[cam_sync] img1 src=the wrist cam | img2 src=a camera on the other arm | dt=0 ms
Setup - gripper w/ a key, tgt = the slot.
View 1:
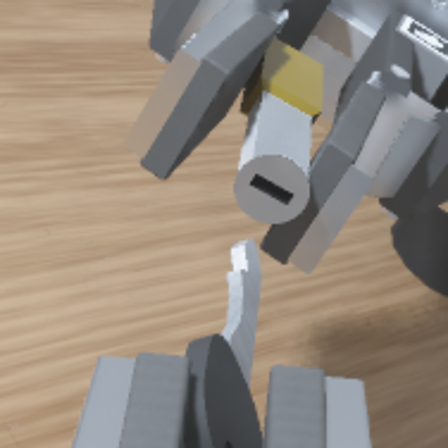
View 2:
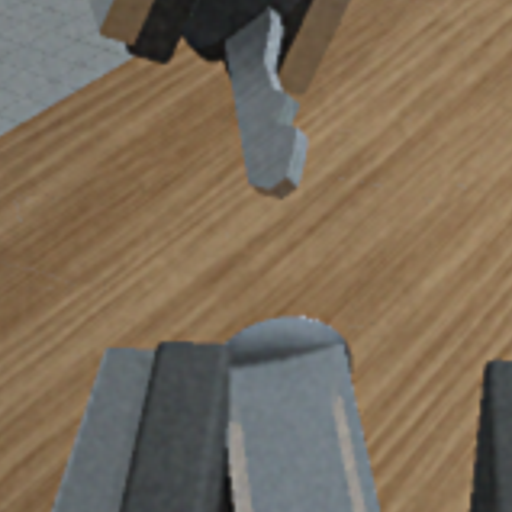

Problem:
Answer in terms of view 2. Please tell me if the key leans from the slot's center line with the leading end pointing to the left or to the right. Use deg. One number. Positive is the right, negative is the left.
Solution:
0.2

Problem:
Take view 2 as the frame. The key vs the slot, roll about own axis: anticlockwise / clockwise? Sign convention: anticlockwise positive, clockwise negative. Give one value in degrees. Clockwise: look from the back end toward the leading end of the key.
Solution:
-39.8
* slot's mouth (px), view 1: (271, 189)
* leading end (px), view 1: (248, 246)
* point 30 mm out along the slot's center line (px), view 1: (260, 290)
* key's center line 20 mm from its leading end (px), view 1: (237, 327)
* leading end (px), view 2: (284, 188)
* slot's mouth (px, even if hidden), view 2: (280, 374)
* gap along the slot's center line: 23.1 mm
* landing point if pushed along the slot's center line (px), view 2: (317, 358)
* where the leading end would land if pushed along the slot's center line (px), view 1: (259, 173)

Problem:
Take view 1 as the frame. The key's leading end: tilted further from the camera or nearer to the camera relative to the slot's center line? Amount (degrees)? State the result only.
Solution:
0.1° nearer

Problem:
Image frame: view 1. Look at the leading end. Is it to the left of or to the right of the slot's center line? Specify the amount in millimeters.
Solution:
2.5 mm left

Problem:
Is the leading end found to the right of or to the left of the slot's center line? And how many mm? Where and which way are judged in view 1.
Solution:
2.5 mm left
